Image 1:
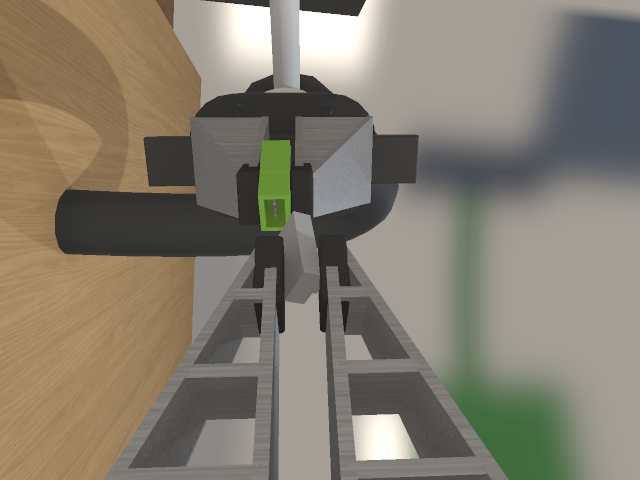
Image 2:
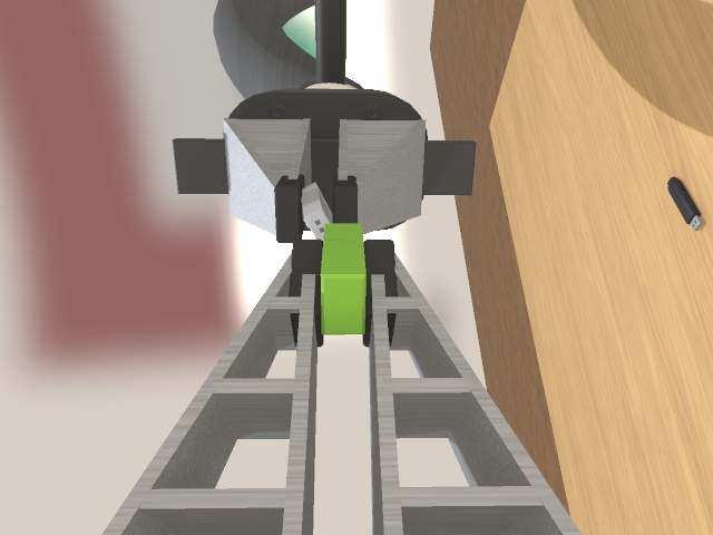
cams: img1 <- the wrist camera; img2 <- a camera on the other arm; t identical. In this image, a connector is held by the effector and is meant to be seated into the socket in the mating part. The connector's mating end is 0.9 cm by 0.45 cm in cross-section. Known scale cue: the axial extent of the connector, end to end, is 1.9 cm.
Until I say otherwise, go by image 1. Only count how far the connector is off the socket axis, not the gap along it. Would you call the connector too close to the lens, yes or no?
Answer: Yes
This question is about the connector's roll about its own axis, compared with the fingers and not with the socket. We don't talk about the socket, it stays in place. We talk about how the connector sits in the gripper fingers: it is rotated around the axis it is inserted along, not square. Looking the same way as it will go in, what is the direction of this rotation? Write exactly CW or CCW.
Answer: CW
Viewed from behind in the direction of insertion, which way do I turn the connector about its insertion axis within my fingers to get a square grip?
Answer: Anticlockwise
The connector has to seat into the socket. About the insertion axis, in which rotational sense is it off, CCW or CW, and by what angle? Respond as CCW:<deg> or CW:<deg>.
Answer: CW:25.8
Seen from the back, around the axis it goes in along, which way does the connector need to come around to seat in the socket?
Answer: Counterclockwise
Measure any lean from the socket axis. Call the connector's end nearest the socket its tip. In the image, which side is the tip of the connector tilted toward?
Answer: Left
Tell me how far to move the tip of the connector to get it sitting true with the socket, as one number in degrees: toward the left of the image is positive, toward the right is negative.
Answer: -6.6°
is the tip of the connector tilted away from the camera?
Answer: no
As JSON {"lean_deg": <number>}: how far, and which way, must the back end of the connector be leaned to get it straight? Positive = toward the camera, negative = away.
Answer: {"lean_deg": 1.5}
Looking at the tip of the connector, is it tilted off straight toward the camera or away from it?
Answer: Toward
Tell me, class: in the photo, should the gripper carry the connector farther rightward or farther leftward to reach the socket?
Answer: It should carry it farther leftward.
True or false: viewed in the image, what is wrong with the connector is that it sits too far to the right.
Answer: True
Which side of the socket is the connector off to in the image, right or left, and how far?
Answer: Right, 4.7 mm
